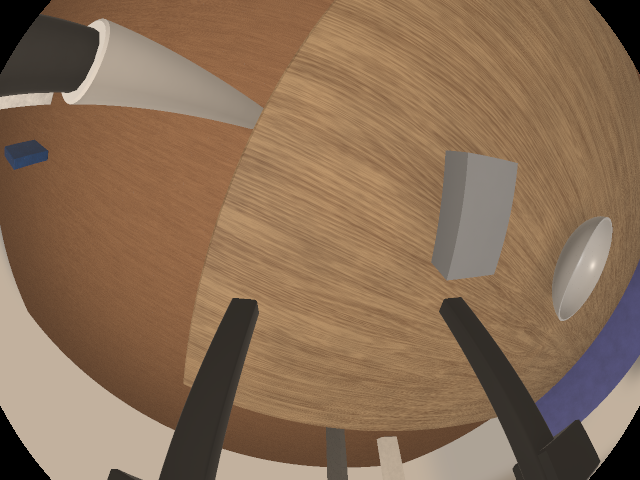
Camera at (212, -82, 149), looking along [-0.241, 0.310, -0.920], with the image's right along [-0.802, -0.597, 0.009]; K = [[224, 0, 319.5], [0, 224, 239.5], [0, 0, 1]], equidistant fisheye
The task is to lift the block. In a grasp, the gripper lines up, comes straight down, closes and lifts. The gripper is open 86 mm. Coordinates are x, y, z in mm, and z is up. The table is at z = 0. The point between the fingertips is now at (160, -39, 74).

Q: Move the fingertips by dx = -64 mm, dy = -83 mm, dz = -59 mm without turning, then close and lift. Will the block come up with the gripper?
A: Yes.

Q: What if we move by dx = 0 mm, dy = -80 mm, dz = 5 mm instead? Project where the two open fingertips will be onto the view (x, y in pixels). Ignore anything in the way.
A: (385, 151) and (543, 186)

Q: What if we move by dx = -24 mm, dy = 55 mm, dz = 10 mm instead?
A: (250, 388) and (395, 388)
